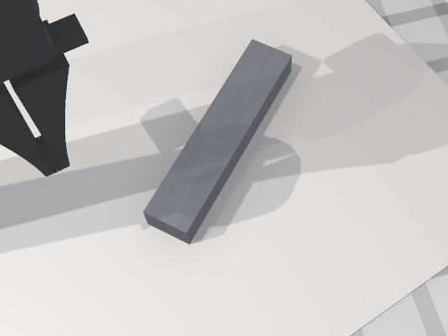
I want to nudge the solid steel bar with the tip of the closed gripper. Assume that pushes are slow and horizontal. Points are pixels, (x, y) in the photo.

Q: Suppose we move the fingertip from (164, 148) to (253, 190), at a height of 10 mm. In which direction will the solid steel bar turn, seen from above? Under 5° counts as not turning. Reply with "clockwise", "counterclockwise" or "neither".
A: counterclockwise
